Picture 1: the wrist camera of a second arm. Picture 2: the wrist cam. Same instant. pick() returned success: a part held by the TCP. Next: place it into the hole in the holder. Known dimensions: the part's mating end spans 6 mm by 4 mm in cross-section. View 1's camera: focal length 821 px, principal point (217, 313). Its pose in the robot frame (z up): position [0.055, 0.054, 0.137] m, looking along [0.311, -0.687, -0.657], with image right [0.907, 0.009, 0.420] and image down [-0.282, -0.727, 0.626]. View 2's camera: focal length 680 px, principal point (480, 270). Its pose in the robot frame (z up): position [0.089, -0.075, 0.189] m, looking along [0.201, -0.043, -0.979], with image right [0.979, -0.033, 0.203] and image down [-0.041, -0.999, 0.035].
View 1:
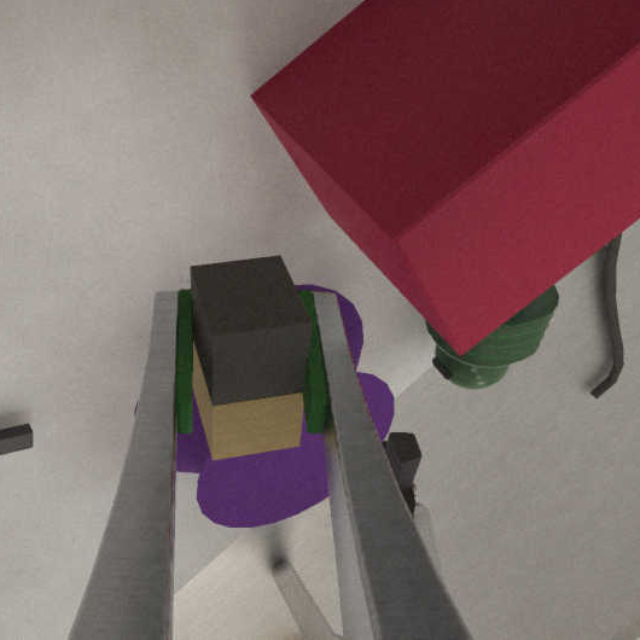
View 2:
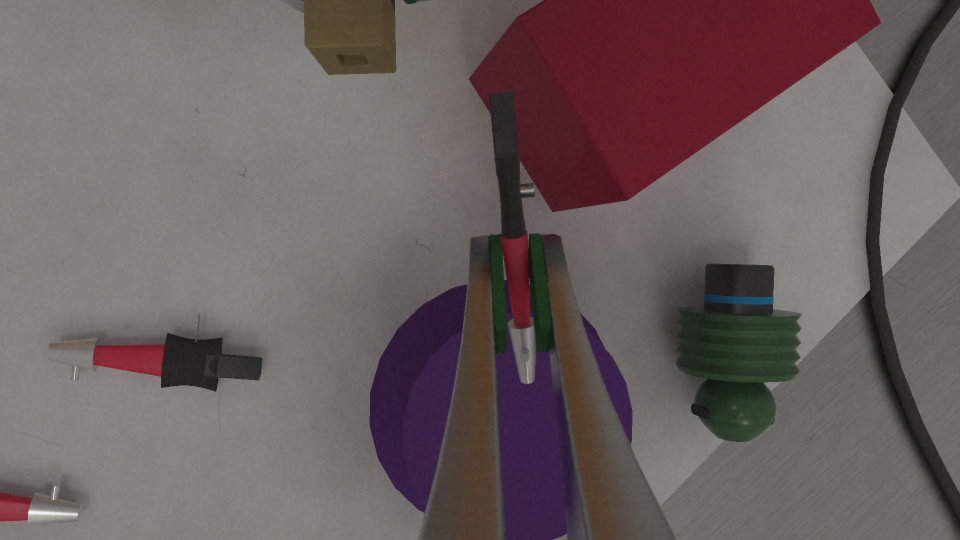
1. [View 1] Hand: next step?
Tilt the part's tail end 12° to the near side, pivoting on its leading end. Turn it 3° clockwise, as seen from its tail end. Move the part 25 mm left and 6 mm to the near side. Then push it straight in.

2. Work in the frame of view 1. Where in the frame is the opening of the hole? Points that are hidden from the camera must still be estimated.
(244, 417)

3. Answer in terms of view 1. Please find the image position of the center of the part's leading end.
(406, 446)

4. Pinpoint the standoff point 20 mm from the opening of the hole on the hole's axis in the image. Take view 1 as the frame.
(241, 500)

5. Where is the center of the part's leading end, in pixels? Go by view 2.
(501, 93)

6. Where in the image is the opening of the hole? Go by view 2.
(353, 61)

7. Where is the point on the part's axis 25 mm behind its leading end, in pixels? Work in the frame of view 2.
(514, 241)

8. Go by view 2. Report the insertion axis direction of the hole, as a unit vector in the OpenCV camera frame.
[-0.02, -1.00, 0.02]

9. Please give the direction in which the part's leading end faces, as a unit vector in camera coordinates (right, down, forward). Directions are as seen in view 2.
[-0.10, -0.98, -0.17]

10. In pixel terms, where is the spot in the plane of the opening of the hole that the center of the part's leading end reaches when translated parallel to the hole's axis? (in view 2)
(500, 48)

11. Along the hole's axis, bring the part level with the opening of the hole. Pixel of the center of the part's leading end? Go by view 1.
(414, 412)
